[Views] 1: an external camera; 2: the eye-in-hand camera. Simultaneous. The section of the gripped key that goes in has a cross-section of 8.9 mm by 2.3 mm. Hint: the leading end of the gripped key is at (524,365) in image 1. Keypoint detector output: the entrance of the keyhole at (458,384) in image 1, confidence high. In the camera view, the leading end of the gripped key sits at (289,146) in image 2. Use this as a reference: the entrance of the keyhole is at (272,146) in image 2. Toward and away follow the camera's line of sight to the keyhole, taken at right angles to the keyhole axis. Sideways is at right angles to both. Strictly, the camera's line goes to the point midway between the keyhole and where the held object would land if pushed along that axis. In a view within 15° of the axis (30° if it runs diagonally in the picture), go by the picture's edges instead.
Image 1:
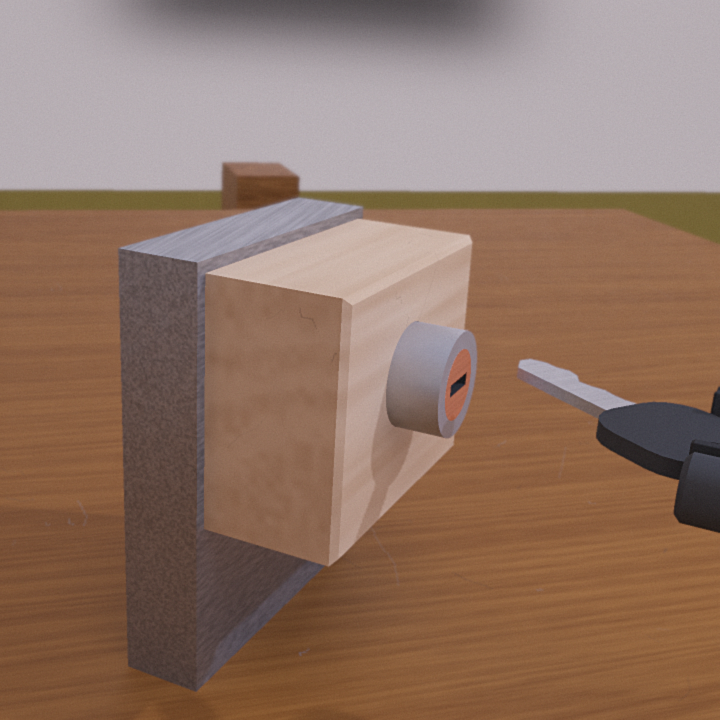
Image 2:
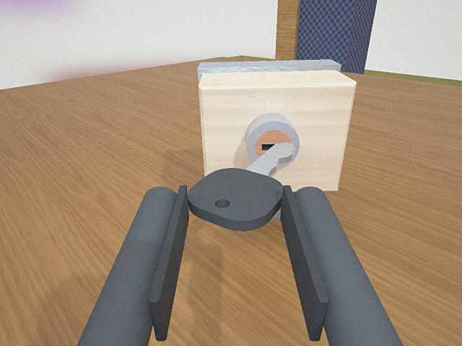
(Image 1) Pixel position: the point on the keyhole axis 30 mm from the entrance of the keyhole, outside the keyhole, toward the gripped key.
(605,415)
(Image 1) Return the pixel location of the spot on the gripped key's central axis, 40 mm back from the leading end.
(681,440)
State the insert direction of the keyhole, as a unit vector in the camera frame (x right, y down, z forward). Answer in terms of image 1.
[-0.90, -0.19, 0.39]
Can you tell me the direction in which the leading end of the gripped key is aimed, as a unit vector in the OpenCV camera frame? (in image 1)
[-0.53, -0.32, 0.78]
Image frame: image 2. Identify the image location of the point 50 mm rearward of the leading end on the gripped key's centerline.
(215,215)
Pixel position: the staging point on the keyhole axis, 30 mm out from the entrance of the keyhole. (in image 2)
(285,182)
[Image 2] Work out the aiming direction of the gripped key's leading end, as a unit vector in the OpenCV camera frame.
[0.53, -0.43, 0.73]
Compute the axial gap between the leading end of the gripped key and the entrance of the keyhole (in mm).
12.0 mm
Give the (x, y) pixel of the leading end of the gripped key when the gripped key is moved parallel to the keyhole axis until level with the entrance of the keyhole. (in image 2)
(284,134)
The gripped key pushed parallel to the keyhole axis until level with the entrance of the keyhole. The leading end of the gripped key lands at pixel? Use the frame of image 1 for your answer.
(468,353)
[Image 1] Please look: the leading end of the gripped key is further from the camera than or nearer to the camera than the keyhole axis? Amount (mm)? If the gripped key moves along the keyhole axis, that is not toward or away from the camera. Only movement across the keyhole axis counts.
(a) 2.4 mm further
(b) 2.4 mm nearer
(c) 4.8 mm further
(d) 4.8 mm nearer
a
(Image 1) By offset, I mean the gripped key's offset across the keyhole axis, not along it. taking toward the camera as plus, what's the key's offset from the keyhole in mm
-2.4 mm
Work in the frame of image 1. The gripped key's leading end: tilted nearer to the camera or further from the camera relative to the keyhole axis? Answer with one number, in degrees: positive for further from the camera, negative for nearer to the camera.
30
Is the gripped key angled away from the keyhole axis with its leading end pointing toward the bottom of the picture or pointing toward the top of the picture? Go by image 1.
Up
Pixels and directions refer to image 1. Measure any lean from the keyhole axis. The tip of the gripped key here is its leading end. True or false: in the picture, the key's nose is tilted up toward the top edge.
True
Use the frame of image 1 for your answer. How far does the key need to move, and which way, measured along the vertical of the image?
6.6 mm toward the bottom
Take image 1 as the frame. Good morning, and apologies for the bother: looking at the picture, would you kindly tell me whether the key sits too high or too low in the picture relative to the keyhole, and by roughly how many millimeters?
Too high, by 6.6 mm
